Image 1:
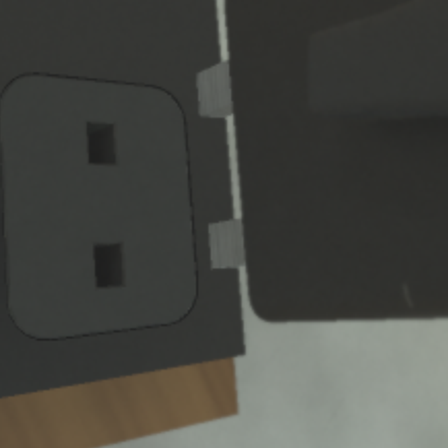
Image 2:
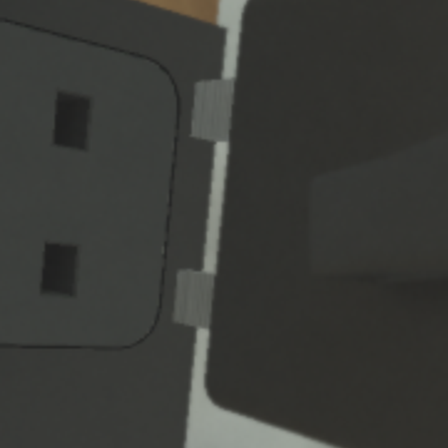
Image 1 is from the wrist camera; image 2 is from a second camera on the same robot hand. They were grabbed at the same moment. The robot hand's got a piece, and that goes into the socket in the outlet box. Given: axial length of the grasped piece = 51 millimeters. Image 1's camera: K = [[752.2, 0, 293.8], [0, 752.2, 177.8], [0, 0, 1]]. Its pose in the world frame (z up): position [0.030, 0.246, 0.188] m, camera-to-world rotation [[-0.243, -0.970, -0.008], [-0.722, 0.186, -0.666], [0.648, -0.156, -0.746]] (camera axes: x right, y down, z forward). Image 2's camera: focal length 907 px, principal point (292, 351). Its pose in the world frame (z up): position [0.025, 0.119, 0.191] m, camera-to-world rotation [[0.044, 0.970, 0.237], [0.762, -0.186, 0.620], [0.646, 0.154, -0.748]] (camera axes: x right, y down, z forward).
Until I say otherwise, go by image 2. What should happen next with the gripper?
It's lined up and straight, so guide it straight in.
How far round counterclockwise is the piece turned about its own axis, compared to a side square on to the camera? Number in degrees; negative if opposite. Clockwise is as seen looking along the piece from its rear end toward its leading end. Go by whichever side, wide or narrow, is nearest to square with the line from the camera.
-4
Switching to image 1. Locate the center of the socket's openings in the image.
(105, 203)
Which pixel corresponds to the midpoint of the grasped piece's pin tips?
(213, 170)
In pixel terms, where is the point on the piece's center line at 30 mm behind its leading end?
(360, 128)
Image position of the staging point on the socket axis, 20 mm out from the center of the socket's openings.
(163, 186)
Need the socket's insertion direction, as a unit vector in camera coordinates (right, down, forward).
[-0.65, 0.16, 0.75]
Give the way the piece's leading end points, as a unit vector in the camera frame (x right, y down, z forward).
[-0.65, 0.16, 0.75]
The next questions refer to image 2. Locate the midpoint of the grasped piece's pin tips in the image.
(195, 205)
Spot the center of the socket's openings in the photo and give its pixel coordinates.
(66, 196)
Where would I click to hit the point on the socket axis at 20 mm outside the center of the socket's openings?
(135, 200)
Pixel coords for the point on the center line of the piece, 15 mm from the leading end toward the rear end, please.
(274, 209)
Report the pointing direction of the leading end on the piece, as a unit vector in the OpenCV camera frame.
[-0.65, -0.15, 0.75]
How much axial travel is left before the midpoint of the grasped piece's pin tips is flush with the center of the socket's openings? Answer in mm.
34.0 mm
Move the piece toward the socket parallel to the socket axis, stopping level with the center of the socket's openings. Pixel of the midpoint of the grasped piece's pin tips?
(66, 197)
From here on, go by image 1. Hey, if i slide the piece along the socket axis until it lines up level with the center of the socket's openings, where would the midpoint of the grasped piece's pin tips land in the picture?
(105, 201)
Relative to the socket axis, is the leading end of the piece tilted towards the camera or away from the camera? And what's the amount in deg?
0°
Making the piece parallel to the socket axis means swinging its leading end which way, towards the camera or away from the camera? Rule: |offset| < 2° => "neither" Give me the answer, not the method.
neither
